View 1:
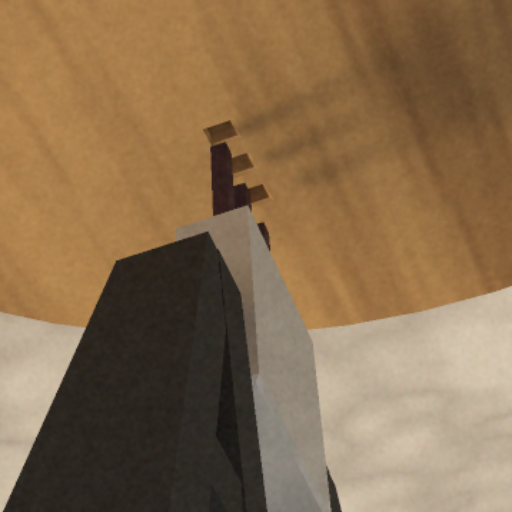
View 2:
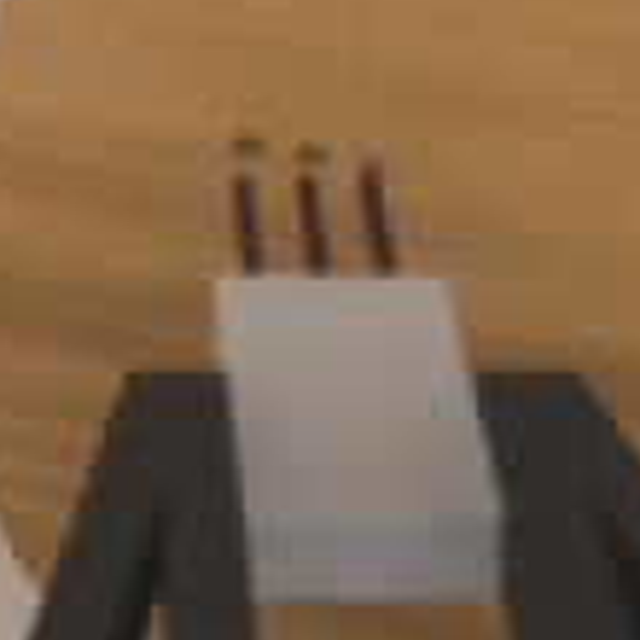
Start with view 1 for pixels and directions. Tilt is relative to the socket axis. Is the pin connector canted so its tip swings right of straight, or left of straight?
Right
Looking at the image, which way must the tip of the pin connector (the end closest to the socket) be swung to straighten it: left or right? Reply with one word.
left
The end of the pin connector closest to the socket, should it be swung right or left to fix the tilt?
It should be swung left.
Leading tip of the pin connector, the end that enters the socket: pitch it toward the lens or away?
Toward the lens
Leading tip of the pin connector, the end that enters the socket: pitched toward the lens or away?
Away
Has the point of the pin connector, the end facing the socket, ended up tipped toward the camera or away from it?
Away from it
